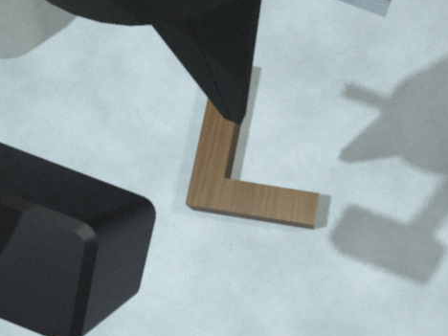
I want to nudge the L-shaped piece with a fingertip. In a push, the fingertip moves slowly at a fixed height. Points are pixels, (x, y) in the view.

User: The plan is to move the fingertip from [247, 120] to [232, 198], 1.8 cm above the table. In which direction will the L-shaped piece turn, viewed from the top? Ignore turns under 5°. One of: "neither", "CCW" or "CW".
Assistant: neither
